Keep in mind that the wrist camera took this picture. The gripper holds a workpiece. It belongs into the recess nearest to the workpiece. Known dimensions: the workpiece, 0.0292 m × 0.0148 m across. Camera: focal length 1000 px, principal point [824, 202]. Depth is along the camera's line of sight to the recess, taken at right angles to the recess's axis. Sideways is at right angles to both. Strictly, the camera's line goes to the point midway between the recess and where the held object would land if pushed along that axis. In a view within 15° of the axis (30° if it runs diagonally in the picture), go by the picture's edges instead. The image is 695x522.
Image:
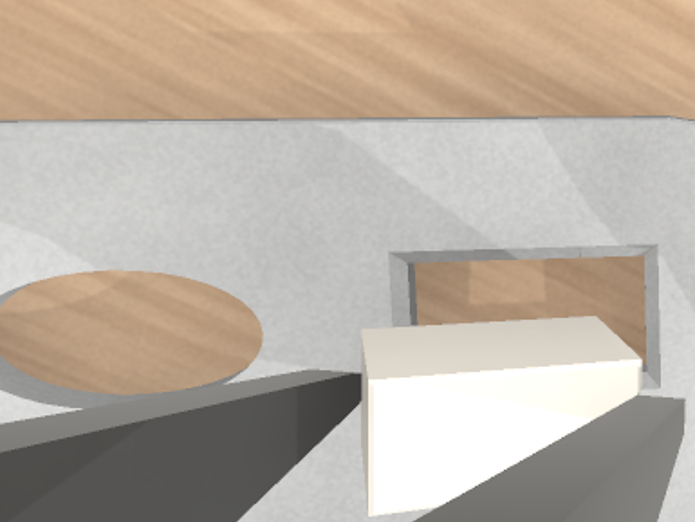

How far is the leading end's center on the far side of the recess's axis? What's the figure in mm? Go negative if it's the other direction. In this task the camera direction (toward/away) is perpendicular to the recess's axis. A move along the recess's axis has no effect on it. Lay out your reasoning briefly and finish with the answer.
Leading end at [483, 376], recess at [529, 322]
Gap along the axis ≈ 4.1 mm
Pushed straight in, it lands at [487, 367]
Its miss has a component of 56.6 px away from the camera
Scale that way ≈ 7.27 px/mm
Offset = 56.6 / 7.27 = 7.8 mm
=> 7.8
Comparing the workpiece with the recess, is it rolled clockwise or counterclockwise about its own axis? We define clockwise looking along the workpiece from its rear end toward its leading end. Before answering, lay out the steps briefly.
Across its leading end, its midline runs from [366, 385] to [589, 367]
Matched to the recess, that would run from [366, 391] to [589, 362]
So it's rolled about 3° clockwise
=> Clockwise
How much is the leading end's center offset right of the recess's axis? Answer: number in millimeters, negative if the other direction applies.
-2.6
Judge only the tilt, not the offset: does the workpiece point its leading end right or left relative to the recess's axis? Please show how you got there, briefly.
Leading end at [483, 376]
20 mm back along its center line: [508, 425]
If it were straight, that would be at [456, 430]
The difference has a component of 45.1 px right
At about 9.06 px/mm, that's 45.1 / 9.06 = 5.0 mm
Its rear end leans asin(5.0 / 20) = 14° that way, so its leading end points left
=> Left
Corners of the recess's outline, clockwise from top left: [404, 265], [644, 258], [646, 376], [411, 388]
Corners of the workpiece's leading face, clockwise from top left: [366, 332], [590, 319], [588, 415], [366, 437]
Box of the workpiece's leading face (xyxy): [366, 319, 590, 437]
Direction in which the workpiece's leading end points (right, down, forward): [-0.45, -0.13, 0.89]
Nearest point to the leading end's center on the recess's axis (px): [525, 330]
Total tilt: 16°
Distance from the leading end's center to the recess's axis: 8.2 mm
